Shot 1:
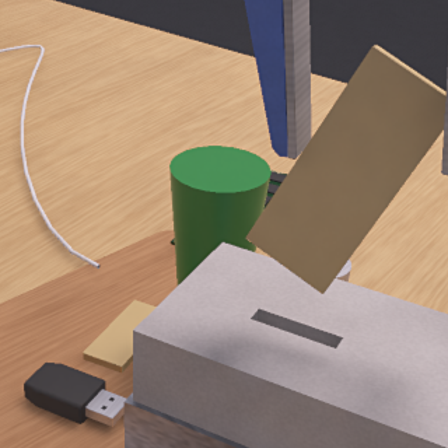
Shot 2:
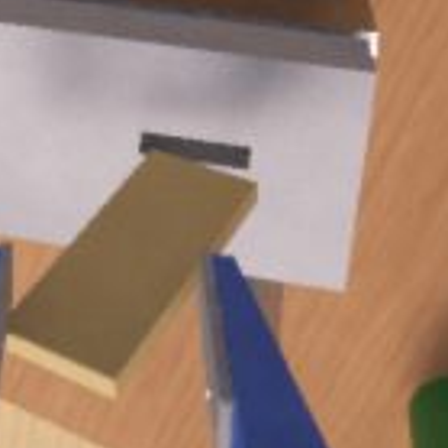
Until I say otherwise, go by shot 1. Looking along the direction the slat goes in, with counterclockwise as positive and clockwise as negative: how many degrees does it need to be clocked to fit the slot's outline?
-4°
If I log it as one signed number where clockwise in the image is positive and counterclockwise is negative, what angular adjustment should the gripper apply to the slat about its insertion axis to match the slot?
4°
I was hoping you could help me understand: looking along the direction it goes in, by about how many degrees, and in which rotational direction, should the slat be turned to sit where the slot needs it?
4° clockwise
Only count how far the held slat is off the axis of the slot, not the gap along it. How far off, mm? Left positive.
4 mm
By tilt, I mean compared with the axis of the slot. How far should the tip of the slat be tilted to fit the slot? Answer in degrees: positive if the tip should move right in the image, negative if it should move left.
+26°
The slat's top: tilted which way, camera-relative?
Away from the camera.
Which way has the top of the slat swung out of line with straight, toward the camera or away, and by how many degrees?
Away from the camera, 10°
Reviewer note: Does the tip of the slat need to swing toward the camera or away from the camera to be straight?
The tip needs to swing 10° away from the camera.
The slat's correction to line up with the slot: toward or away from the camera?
Away
